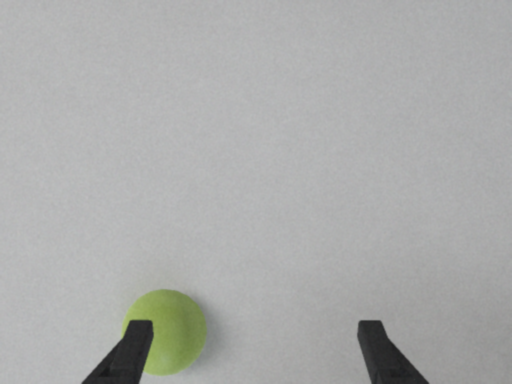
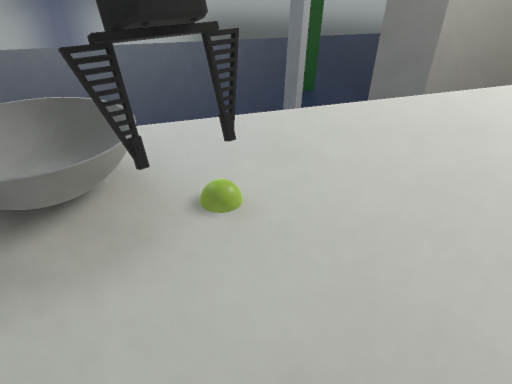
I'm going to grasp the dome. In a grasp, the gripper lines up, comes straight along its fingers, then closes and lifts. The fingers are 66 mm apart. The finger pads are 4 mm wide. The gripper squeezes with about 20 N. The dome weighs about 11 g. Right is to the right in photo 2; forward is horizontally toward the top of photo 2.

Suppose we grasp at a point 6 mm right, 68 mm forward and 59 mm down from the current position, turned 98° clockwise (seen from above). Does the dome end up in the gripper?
No.
